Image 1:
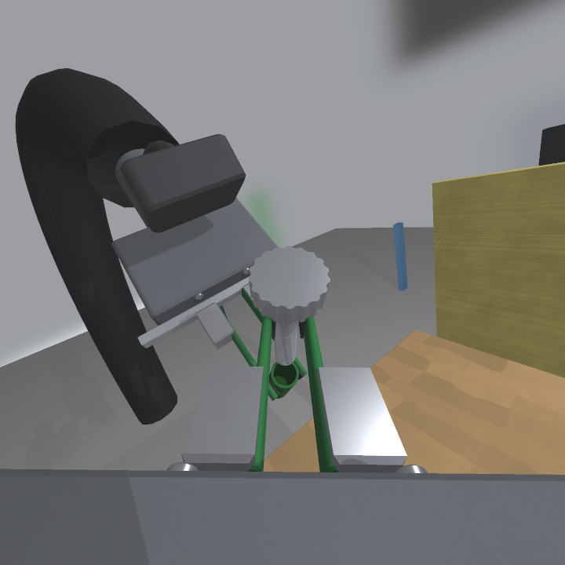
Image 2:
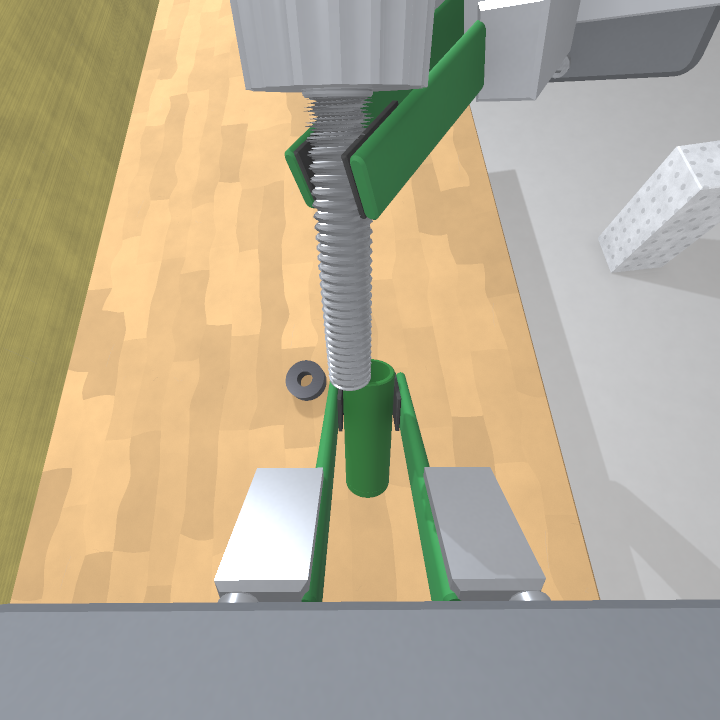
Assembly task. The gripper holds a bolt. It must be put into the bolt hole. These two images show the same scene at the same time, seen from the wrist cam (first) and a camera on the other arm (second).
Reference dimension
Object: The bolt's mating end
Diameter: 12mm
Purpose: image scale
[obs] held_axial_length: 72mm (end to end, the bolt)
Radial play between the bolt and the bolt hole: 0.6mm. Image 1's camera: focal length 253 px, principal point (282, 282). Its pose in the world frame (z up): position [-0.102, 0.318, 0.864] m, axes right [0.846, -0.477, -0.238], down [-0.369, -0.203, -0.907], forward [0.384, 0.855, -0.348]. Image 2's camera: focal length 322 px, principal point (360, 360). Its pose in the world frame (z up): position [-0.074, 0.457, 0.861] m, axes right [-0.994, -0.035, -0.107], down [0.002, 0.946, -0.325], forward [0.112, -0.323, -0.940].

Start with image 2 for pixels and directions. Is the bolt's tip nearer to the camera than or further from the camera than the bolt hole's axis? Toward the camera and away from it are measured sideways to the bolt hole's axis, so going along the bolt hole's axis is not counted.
Nearer
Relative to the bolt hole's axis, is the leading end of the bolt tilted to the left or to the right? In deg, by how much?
Right, 1°
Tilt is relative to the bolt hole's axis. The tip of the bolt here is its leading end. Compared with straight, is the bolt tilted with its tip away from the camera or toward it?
It's tilted with its tip away from the camera.
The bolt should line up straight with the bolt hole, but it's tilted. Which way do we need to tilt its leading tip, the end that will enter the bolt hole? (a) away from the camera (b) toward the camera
b
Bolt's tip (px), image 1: (285, 355)
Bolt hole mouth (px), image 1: (284, 373)
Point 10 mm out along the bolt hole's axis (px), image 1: (287, 369)
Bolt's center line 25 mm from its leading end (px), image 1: (286, 335)
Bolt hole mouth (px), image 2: (368, 370)
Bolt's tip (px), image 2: (350, 377)
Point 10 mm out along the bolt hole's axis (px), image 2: (368, 340)
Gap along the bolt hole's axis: 2.1 mm
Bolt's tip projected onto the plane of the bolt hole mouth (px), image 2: (350, 383)
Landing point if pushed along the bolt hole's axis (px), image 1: (284, 356)
